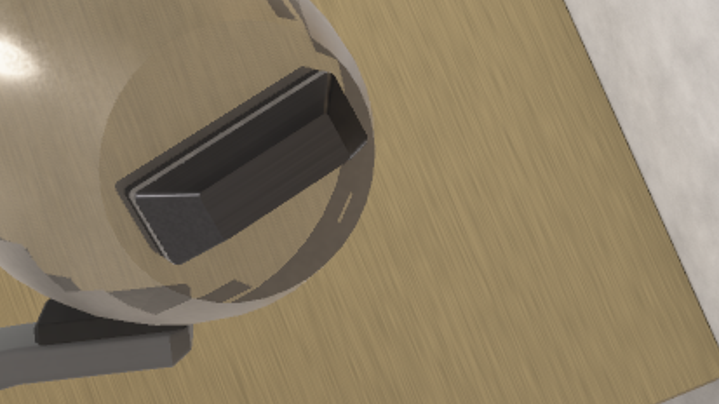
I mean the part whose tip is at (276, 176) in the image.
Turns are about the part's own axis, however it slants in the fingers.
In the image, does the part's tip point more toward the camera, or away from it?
toward
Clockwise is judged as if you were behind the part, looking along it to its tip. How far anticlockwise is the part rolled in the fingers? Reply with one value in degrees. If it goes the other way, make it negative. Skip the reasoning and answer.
-24
